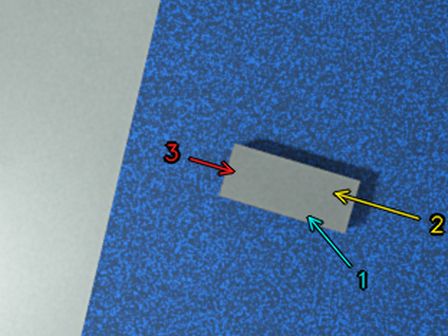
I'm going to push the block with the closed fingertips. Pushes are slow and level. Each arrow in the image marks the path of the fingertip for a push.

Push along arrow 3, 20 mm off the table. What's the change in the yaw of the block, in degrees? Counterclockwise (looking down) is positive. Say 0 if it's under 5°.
0
